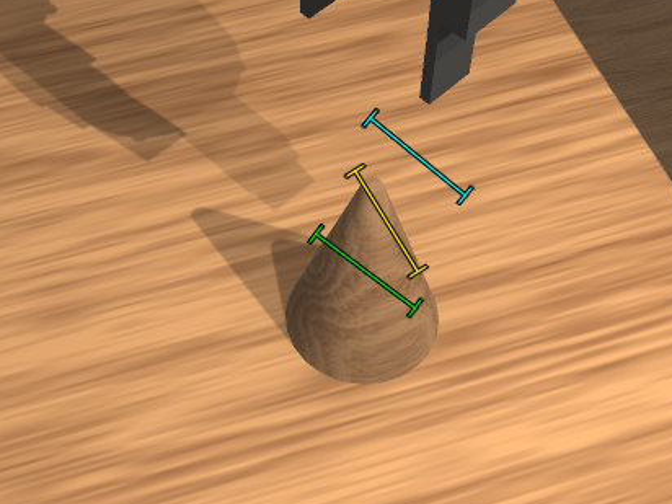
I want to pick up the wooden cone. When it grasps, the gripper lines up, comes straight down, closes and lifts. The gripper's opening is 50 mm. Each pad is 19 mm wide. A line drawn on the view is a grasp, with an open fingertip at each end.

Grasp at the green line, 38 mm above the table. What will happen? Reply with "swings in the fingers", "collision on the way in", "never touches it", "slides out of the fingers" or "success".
success
